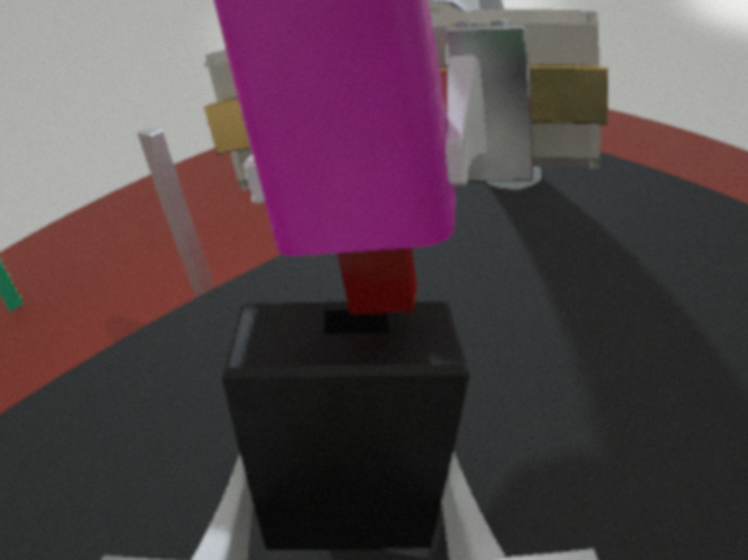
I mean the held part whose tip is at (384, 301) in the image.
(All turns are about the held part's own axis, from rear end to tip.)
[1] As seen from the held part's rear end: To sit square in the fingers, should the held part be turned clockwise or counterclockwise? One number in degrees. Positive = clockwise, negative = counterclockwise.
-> 0
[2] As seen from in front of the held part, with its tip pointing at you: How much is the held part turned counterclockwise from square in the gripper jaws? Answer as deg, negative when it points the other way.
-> 0
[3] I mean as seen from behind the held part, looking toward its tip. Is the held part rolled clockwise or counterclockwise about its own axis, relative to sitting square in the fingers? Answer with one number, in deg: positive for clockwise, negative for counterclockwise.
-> 0
